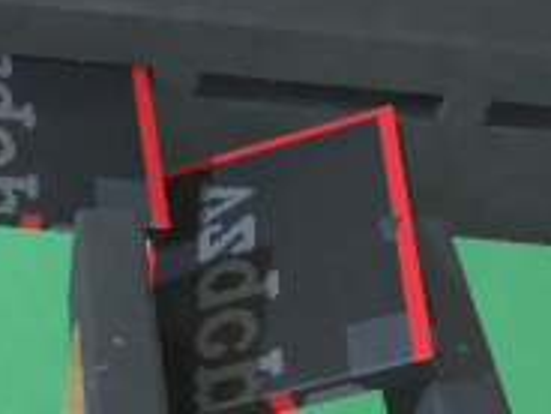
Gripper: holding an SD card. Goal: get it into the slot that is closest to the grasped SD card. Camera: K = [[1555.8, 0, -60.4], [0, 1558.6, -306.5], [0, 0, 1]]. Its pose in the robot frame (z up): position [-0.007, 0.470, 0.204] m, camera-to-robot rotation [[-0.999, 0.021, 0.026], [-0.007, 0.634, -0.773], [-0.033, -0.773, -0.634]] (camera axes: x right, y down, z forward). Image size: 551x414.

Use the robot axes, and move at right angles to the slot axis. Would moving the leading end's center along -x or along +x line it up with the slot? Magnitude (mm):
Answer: -x, 6 mm

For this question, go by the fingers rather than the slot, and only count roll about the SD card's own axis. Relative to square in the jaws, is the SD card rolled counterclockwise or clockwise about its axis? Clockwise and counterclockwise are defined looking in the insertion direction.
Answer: Counterclockwise

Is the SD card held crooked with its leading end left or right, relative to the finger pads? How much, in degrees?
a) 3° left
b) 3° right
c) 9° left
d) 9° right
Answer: d

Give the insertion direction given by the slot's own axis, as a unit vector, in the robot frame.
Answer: [0.00, -0.99, -0.17]

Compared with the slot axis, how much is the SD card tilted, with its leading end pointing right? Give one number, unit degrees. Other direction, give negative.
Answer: +6

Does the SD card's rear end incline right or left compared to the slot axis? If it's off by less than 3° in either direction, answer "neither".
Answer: Left

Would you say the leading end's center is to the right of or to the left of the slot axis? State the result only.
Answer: Left

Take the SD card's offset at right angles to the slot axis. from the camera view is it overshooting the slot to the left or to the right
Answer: to the left

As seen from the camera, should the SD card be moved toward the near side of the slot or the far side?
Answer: far

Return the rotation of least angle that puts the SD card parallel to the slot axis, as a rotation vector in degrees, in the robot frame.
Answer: [-10, -1, 9]

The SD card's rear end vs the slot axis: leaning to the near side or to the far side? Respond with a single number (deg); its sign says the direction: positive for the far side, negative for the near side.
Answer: -12

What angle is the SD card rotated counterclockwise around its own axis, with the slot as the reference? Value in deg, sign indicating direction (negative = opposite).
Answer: +34

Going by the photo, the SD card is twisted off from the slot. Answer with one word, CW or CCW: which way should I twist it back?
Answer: CW
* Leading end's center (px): [274, 148]
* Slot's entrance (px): [319, 99]
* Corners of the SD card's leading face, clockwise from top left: [154, 173], [391, 103], [399, 121], [163, 190]
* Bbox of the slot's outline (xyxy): [193, 74, 446, 123]
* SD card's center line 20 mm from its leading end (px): [281, 293]
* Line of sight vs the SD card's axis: 36°
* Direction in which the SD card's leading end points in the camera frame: [0.17, -0.34, 0.92]
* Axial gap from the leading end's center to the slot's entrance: 9 mm
